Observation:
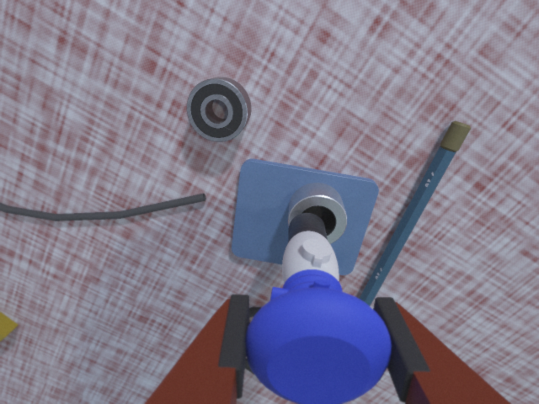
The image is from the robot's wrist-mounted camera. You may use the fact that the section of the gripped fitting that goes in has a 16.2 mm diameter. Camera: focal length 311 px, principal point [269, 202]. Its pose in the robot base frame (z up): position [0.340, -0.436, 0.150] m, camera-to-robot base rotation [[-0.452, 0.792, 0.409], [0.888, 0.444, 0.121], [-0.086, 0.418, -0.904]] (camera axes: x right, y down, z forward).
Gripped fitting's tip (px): [306, 228]
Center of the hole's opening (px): [317, 222]
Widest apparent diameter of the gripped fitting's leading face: 34 px
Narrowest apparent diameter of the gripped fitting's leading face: 30 px
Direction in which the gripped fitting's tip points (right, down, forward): [0.07, -0.42, 0.91]
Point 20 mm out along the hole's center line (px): [320, 245]
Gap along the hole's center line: 5.7 mm
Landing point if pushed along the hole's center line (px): [306, 222]

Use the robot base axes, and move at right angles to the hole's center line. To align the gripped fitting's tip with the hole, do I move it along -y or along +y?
+y

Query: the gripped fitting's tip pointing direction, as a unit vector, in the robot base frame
[0.01, -0.02, -1.00]

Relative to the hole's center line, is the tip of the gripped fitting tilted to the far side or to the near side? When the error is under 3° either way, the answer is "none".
none

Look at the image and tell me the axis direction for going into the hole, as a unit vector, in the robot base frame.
[0.00, 0.00, -1.00]

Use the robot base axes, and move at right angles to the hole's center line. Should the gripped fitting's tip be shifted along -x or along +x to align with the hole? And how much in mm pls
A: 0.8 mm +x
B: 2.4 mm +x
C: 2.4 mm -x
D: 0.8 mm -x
C
